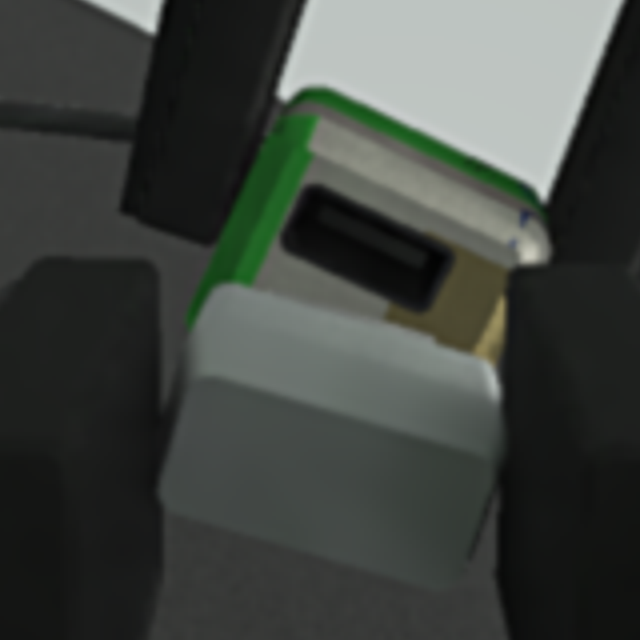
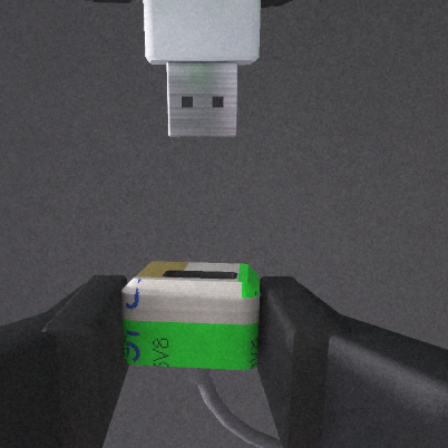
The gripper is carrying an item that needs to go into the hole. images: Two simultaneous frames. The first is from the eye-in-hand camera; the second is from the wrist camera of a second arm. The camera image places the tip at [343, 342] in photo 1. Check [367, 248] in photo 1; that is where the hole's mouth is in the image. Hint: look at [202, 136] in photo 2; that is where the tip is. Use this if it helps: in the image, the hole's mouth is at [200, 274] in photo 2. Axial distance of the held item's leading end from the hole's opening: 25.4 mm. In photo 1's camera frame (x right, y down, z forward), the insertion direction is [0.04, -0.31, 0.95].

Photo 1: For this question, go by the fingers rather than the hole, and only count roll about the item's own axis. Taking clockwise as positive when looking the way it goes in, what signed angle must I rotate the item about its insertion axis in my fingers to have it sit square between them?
-16°
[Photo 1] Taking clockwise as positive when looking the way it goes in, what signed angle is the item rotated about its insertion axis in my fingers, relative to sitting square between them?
16°
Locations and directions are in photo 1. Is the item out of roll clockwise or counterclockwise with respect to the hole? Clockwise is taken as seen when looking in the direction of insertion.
counterclockwise
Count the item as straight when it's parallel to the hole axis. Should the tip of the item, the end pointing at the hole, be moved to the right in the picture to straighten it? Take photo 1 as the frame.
Yes
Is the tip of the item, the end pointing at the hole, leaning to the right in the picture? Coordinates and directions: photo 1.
No
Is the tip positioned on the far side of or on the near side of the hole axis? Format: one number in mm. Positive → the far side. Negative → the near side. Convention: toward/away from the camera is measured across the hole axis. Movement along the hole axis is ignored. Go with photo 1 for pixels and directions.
0.0
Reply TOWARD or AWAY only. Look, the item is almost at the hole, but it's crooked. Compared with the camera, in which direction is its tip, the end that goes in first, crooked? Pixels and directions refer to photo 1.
AWAY
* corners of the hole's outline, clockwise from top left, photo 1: [311, 188], [450, 254], [422, 308], [285, 243]
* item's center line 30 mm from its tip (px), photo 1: [328, 467]
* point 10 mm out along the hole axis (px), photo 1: [359, 281]
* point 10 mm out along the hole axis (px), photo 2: [200, 222]
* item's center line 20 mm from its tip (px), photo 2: [201, 9]
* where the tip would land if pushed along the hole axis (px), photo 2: [200, 274]
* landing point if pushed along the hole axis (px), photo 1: [366, 249]
